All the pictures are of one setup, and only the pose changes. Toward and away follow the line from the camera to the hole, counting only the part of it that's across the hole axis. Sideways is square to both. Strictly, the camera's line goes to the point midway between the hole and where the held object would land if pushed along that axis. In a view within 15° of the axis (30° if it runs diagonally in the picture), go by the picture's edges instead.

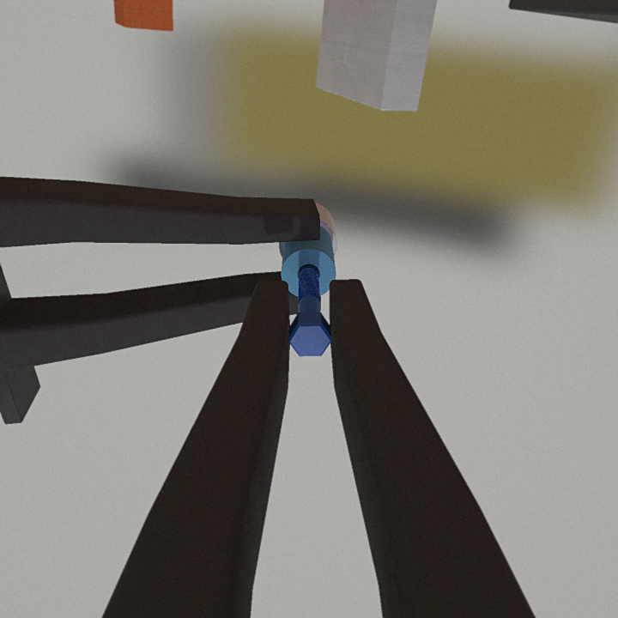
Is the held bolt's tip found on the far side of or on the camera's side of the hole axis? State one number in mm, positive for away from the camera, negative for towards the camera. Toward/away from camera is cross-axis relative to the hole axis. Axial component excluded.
0
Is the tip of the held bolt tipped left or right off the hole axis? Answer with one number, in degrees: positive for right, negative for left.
0
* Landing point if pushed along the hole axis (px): (308, 274)
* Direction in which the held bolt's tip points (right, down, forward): [-0.01, -0.49, 0.87]

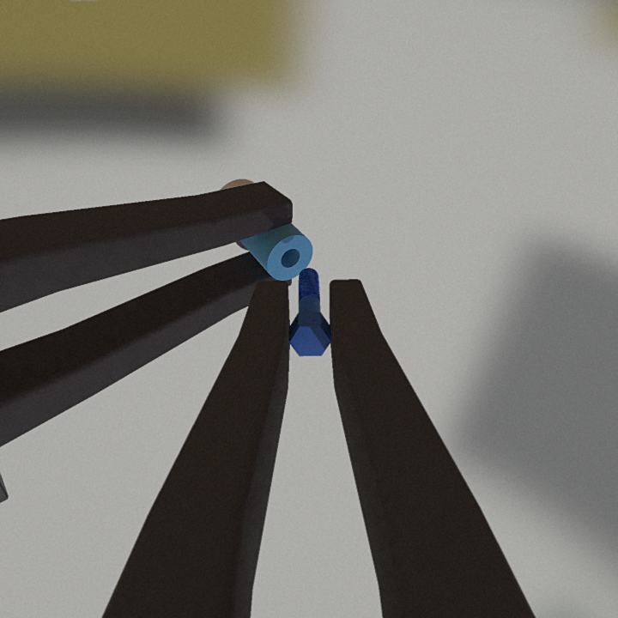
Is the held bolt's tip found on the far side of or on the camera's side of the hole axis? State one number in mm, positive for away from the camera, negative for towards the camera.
-1
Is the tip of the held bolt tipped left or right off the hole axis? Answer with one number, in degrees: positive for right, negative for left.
17
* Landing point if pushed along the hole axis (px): (288, 255)
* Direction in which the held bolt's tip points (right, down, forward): [-0.01, -0.49, 0.87]

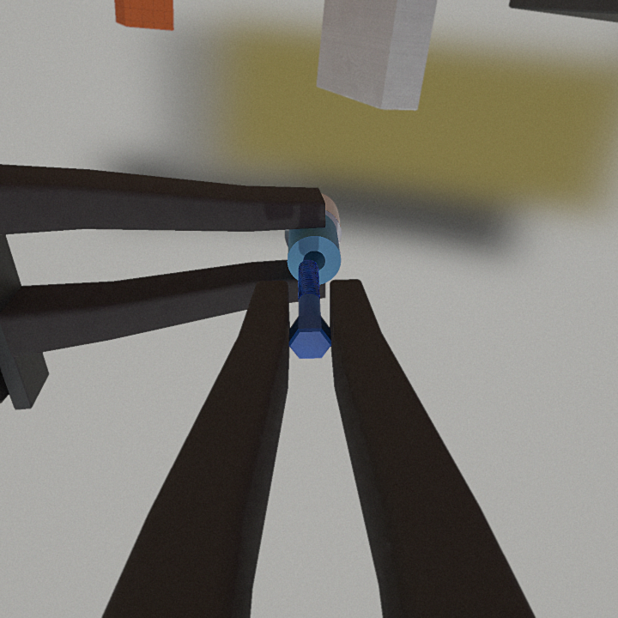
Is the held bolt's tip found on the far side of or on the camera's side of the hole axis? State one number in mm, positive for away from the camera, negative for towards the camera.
-1
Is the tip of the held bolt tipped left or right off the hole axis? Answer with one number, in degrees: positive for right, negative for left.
0
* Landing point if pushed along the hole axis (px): (308, 259)
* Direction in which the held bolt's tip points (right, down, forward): [-0.01, -0.59, 0.81]

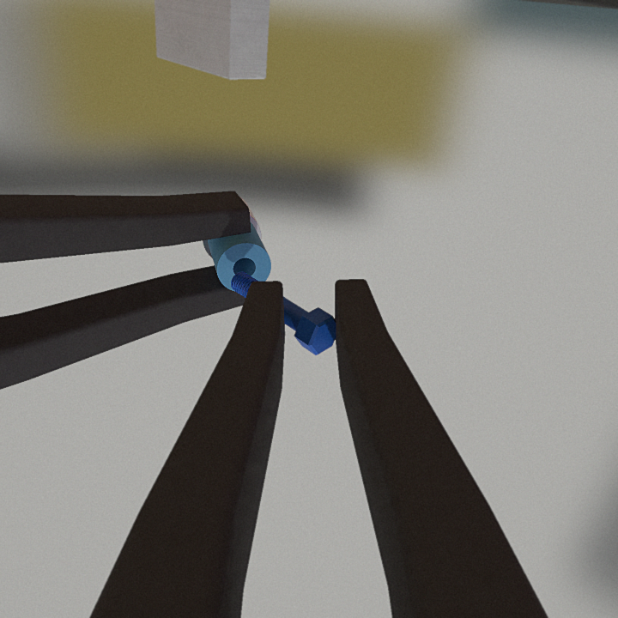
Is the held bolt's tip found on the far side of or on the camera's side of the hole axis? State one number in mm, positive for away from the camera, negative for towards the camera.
-1
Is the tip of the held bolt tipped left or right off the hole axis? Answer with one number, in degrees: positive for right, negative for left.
-25
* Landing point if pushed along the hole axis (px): (234, 268)
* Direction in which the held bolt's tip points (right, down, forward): [-0.68, -0.42, 0.60]

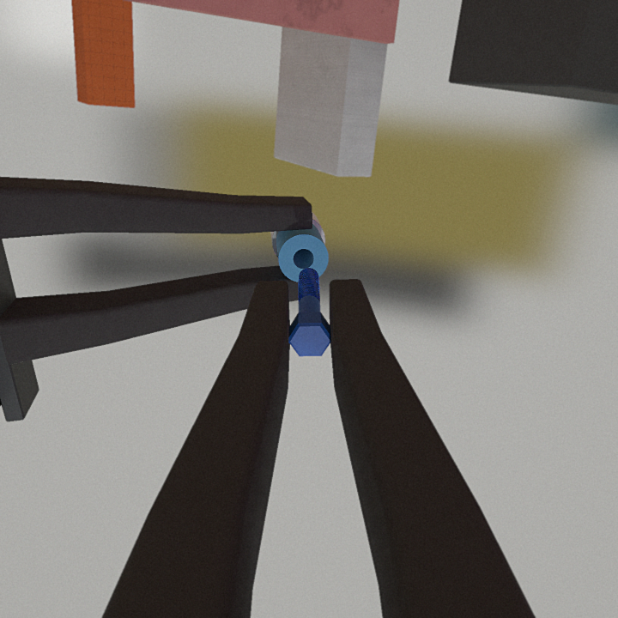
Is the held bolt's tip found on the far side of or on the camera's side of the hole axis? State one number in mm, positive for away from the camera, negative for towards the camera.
0
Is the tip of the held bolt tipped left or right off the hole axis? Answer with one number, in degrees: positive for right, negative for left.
6
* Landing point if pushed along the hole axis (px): (303, 259)
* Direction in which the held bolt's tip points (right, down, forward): [-0.01, -0.49, 0.87]

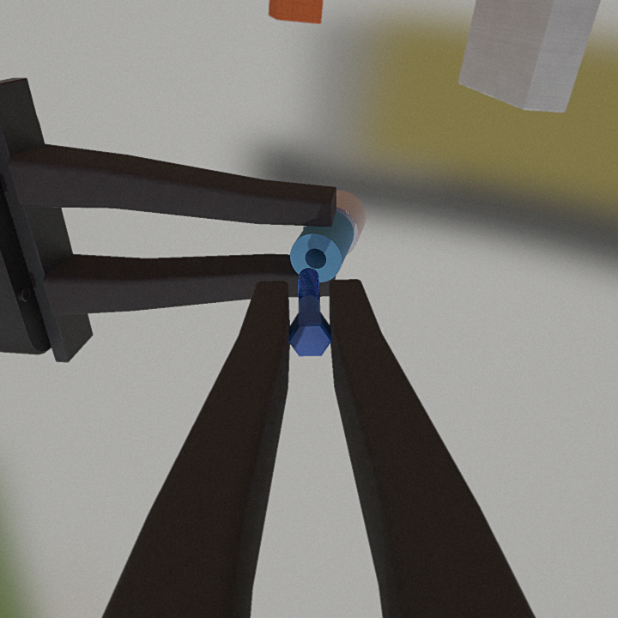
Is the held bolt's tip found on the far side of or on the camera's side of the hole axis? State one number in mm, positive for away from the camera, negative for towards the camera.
1
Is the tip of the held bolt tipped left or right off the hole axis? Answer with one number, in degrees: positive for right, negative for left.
-13
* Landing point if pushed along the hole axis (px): (315, 263)
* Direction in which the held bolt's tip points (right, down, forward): [-0.01, -0.49, 0.87]

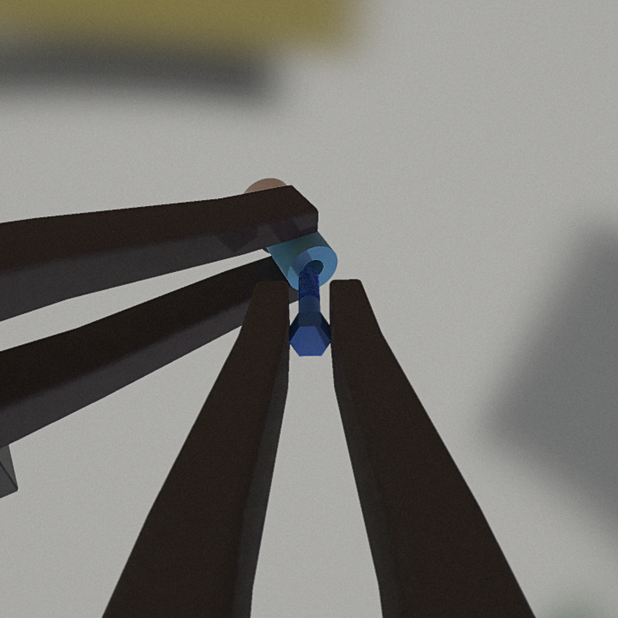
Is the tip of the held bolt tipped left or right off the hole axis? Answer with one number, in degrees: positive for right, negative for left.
14
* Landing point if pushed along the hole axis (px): (306, 273)
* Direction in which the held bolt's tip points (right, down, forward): [-0.01, -0.49, 0.87]

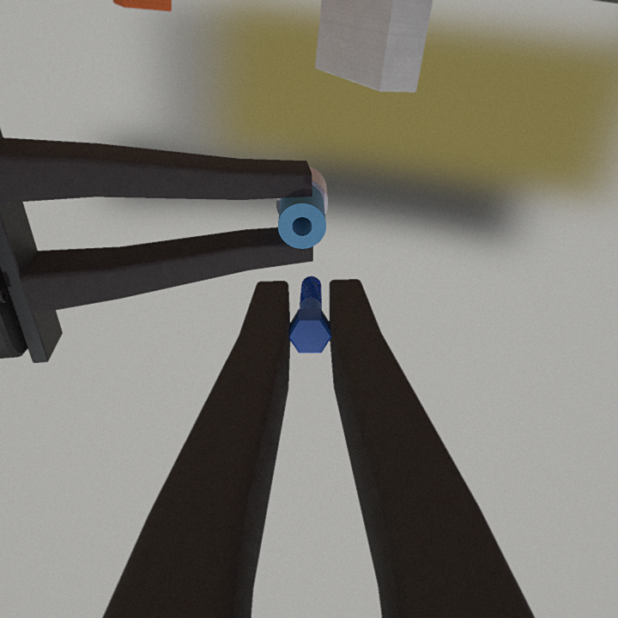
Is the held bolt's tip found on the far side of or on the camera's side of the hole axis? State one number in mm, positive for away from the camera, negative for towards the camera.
7
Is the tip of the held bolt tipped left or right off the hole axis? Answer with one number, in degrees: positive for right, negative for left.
1
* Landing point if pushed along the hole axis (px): (310, 244)
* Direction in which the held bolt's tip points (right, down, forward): [0.01, -0.39, 0.92]
